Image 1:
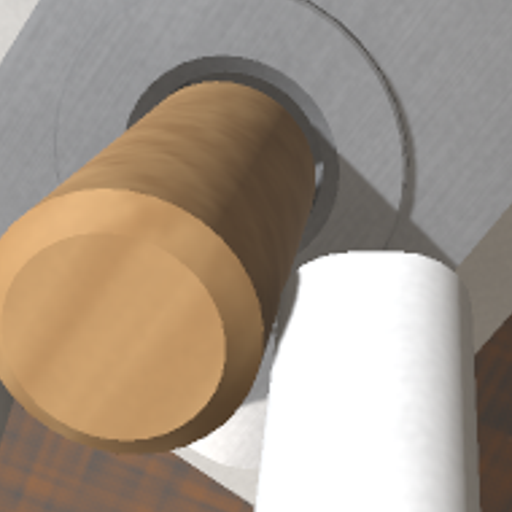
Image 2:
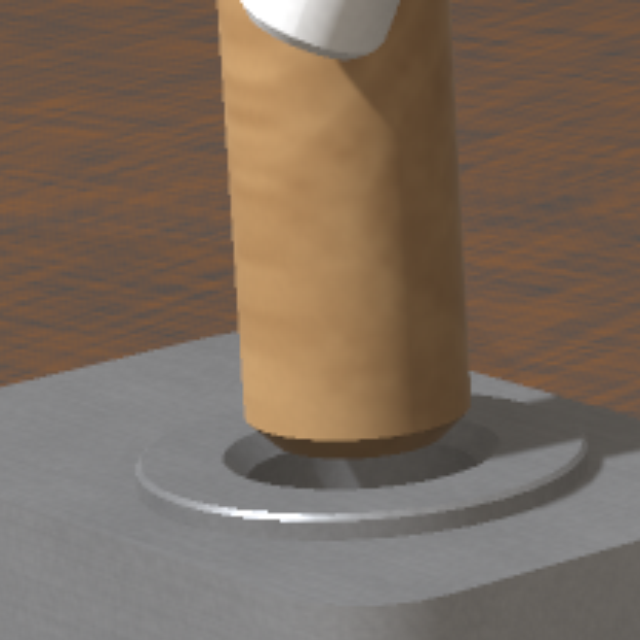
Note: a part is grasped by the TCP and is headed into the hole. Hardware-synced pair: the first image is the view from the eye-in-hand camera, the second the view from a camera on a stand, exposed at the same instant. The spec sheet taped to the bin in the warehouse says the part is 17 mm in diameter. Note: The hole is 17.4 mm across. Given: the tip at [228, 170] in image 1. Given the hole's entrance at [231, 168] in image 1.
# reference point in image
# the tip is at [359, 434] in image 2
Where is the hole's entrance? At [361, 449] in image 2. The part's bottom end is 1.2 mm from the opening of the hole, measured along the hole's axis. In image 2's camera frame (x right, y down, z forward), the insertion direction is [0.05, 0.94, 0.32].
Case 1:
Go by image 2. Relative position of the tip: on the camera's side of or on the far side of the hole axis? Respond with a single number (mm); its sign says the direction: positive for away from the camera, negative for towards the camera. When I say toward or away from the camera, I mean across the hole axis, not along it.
-0.1
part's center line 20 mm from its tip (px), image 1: [190, 227]
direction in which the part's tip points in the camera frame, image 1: [-0.02, -0.44, 0.90]
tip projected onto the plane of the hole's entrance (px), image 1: [230, 168]
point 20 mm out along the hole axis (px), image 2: [346, 187]
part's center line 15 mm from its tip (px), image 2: [347, 238]
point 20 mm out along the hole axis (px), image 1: [194, 223]
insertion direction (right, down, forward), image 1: [-0.02, -0.44, 0.90]
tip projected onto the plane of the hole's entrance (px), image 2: [360, 450]
